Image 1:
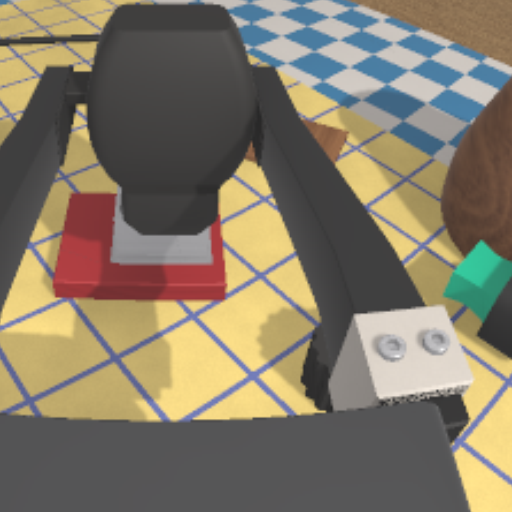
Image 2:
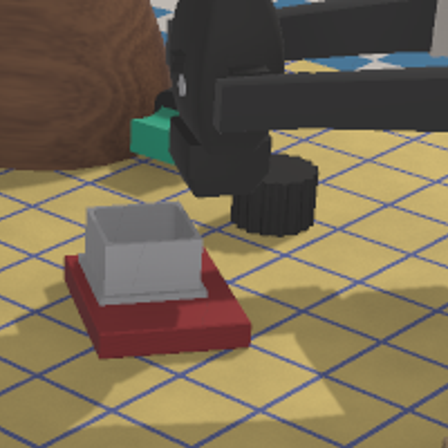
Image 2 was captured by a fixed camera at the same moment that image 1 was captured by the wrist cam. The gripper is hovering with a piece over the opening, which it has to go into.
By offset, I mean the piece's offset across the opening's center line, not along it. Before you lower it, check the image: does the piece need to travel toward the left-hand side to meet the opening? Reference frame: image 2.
Yes

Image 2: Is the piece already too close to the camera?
No

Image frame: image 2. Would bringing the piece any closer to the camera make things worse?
No
